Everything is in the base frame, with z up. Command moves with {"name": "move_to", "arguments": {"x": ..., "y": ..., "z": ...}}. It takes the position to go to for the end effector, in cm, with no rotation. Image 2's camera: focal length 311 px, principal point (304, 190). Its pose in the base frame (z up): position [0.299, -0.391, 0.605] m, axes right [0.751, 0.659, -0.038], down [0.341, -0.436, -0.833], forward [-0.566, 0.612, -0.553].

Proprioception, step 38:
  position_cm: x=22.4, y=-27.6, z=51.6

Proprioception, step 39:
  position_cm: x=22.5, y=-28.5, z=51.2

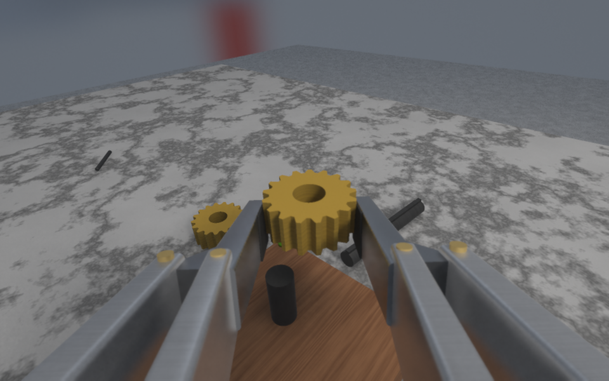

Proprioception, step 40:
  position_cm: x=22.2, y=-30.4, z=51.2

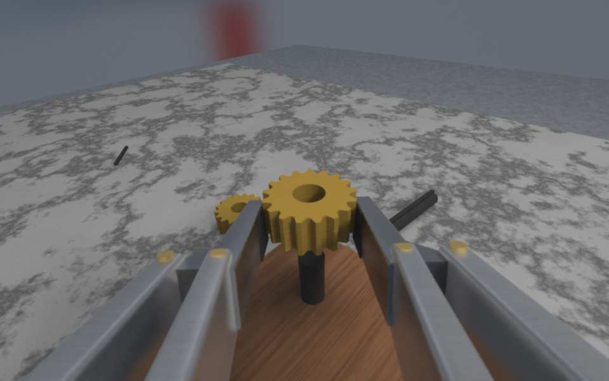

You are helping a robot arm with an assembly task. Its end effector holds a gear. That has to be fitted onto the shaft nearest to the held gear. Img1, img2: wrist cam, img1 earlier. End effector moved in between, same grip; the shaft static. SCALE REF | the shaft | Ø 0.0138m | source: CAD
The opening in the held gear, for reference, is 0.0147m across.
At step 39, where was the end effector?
x=22.5, y=-28.5, z=51.2
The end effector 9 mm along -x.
{"name": "move_to", "arguments": {"x": 21.3, "y": -30.4, "z": 51.2}}
